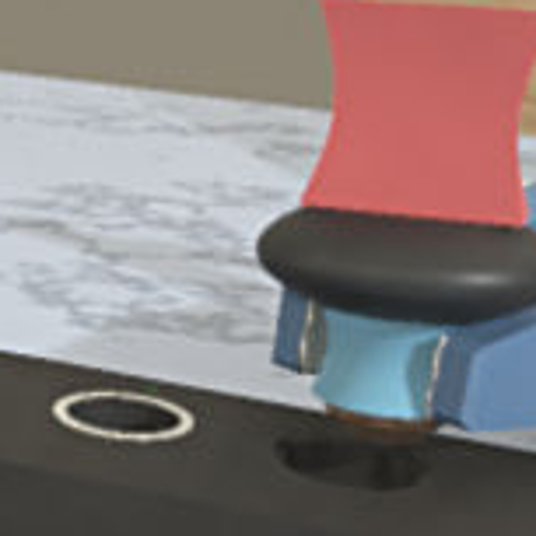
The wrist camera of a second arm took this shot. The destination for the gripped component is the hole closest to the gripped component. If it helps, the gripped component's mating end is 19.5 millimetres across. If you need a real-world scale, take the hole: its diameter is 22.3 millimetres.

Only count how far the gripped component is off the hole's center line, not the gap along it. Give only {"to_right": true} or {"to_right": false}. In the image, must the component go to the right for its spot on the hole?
{"to_right": false}
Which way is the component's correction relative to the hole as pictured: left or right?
Left
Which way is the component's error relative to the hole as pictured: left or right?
Right
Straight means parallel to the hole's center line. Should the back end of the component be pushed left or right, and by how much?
Right, 2.7°
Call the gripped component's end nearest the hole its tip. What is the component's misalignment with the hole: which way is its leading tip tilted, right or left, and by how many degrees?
Right, 2.7 degrees
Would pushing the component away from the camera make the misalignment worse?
Yes
